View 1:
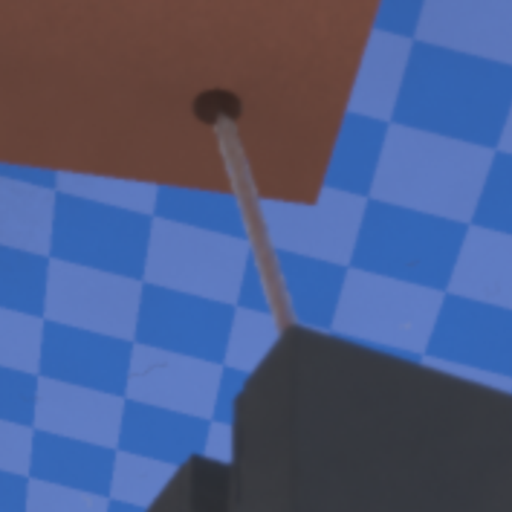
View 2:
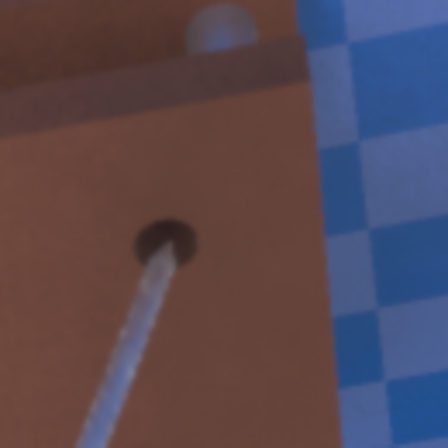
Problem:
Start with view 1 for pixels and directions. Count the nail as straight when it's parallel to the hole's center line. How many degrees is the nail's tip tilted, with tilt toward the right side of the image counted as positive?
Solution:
-9.9°
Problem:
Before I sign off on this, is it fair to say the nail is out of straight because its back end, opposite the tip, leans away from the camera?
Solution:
No
